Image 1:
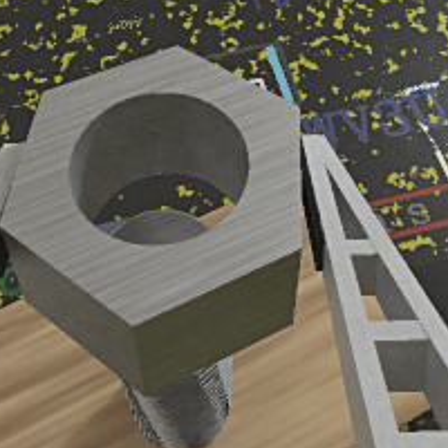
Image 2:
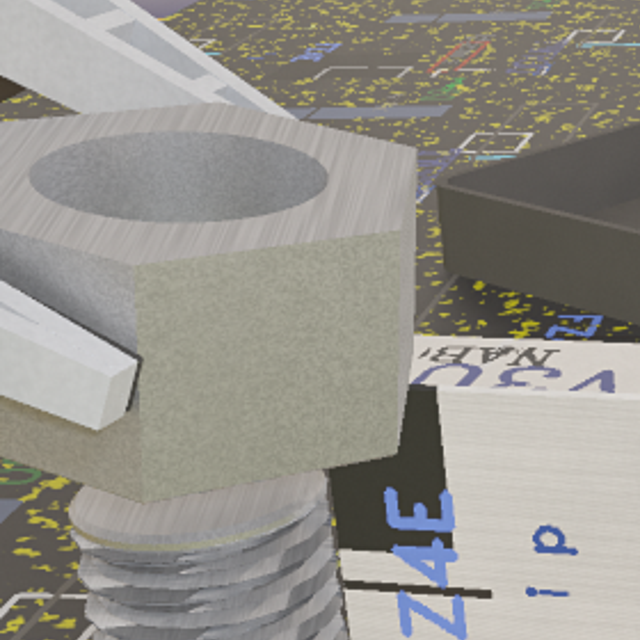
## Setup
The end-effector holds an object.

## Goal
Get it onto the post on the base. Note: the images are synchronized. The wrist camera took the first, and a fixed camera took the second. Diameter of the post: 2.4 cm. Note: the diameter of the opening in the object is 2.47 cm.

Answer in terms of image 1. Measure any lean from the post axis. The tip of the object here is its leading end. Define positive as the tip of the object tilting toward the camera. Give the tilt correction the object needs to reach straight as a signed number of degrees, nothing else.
-8
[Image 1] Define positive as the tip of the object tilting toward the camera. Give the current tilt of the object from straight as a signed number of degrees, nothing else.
8
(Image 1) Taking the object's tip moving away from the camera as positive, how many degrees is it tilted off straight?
-8°
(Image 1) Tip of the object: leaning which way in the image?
Left
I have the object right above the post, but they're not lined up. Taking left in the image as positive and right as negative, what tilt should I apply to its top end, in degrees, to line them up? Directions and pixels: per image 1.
2°
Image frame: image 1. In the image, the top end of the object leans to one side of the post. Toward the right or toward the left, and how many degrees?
Toward the right, 2°
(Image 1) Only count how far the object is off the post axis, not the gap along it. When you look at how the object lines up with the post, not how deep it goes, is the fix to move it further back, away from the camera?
No
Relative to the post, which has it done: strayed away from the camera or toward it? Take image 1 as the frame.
away
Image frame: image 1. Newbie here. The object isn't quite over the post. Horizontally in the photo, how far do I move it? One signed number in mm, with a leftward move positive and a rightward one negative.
+1.7 mm
